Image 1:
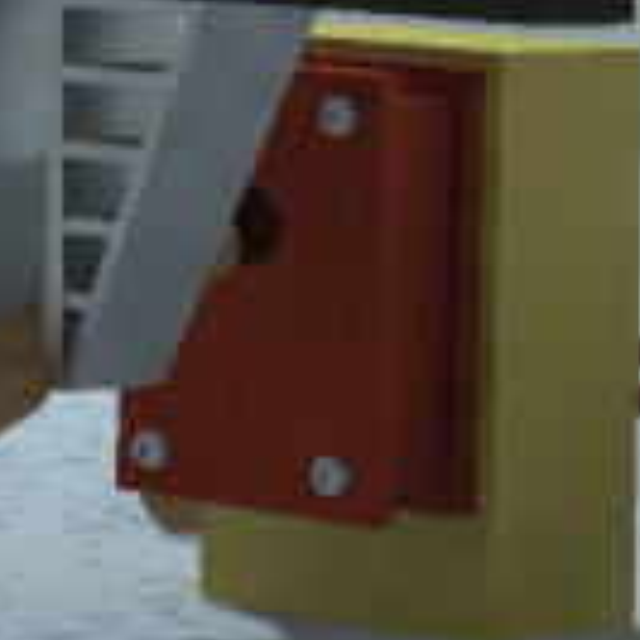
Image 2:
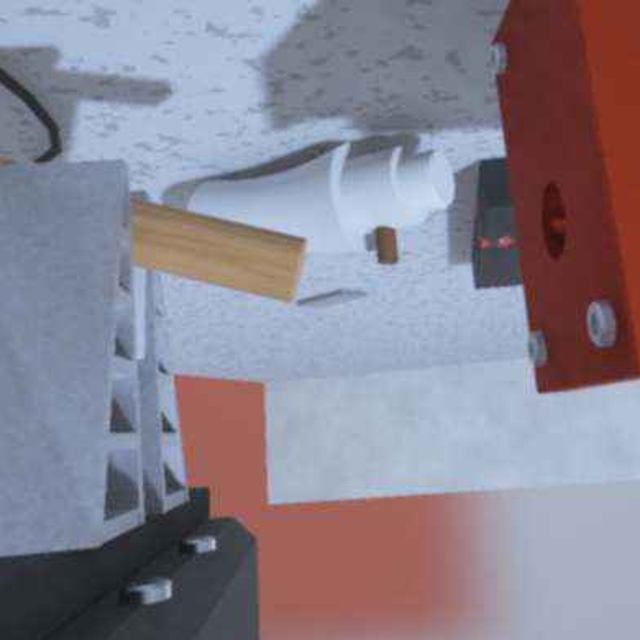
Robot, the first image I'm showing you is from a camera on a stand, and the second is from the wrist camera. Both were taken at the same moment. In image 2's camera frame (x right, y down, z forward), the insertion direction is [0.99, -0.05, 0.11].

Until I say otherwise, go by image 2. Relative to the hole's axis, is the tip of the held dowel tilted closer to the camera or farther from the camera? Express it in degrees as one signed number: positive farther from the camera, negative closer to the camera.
-5

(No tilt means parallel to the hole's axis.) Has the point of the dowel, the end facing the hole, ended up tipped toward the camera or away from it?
Toward the camera

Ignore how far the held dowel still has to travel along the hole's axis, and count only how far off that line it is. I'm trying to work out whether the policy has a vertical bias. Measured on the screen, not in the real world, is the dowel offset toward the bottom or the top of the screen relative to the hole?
Bottom

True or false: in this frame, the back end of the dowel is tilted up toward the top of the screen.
True

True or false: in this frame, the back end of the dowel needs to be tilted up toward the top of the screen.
False

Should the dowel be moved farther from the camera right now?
No

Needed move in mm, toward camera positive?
13.7 mm

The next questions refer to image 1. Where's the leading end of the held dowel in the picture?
(205, 237)

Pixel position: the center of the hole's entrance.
(247, 225)

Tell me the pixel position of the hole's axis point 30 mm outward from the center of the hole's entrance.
(102, 235)

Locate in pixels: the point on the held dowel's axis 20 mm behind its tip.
(110, 299)

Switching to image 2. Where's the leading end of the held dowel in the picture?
(299, 270)

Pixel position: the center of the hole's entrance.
(553, 220)

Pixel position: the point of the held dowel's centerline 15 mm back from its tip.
(189, 244)

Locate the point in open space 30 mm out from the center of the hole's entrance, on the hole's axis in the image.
(302, 235)

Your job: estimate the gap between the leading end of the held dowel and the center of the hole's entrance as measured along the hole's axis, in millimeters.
30.9

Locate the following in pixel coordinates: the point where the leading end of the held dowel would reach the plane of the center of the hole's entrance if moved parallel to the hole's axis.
(525, 256)

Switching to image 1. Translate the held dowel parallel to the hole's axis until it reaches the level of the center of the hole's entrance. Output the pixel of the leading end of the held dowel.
(352, 227)
